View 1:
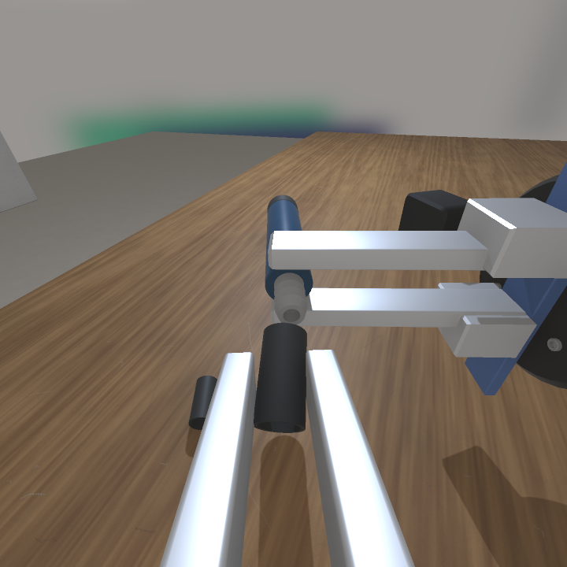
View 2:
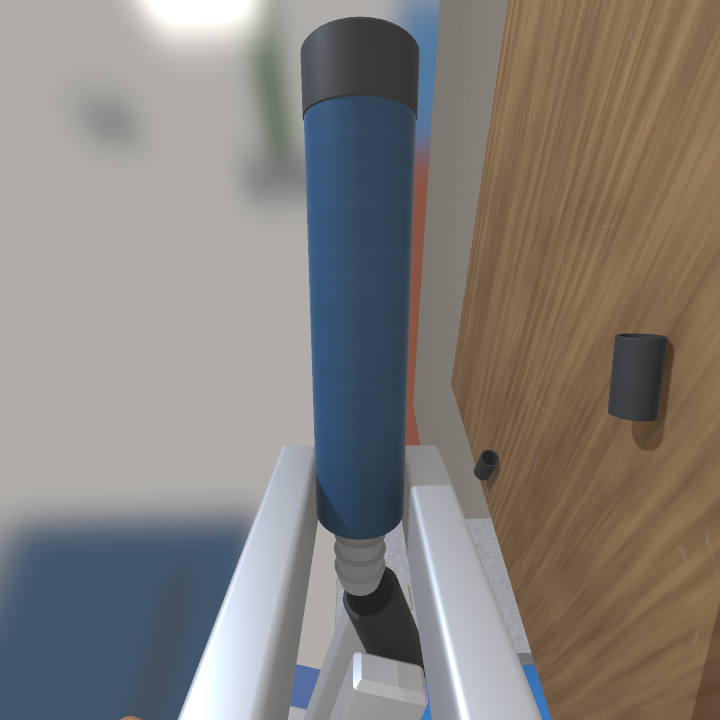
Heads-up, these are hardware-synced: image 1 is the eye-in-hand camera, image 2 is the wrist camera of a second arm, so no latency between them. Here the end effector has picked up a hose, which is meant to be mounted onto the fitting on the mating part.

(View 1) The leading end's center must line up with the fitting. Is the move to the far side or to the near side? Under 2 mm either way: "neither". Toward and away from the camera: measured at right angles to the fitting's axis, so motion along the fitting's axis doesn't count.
Near side
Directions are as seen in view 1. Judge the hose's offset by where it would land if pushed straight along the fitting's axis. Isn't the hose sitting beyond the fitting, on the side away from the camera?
Yes
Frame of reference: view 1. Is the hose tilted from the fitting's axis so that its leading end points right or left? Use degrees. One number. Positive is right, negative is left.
+7
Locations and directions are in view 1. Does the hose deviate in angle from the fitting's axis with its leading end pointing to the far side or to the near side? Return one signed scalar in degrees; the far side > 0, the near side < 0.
-18
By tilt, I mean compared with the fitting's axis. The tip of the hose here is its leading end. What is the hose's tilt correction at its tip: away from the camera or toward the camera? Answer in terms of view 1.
The tip needs 18° away from the camera.
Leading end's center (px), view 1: [285, 333]
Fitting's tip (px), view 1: [291, 315]
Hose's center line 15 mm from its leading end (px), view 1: [282, 376]
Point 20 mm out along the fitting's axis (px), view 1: [295, 359]
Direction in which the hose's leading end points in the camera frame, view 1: [0.06, -0.79, 0.61]
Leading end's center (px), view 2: [370, 590]
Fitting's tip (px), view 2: [359, 578]
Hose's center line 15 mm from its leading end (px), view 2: [387, 628]
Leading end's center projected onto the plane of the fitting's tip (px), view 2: [370, 570]
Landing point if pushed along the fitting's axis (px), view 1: [284, 321]
